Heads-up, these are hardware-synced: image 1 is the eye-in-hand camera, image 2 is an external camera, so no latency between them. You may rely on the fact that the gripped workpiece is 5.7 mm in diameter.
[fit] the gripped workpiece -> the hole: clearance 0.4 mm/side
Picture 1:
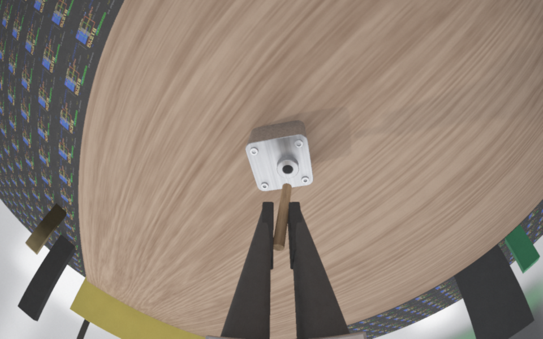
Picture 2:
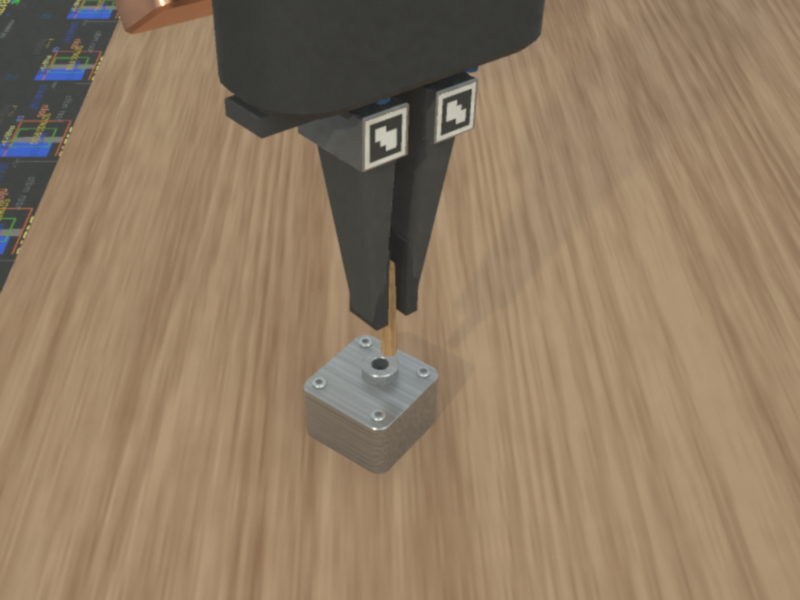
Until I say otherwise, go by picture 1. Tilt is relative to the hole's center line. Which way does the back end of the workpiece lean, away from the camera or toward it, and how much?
Away from the camera, 3 degrees.
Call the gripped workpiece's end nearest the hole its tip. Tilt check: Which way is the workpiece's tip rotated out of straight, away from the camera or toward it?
The tip is rotated 3° toward the camera.
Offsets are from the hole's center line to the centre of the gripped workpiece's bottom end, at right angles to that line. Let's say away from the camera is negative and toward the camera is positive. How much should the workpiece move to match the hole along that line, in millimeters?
+5.3 mm
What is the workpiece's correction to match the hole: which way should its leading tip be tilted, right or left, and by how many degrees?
Left, 5 degrees
